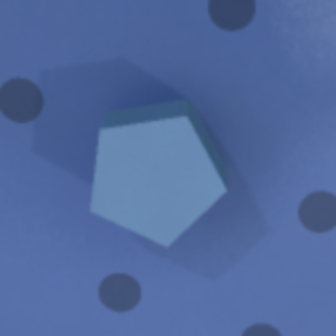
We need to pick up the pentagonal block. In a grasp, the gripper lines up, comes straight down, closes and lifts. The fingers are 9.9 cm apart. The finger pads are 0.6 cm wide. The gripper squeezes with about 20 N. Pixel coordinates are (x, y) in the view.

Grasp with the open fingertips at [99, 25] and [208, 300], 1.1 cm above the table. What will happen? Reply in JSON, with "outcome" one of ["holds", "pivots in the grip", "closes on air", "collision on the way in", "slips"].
{"outcome": "holds"}
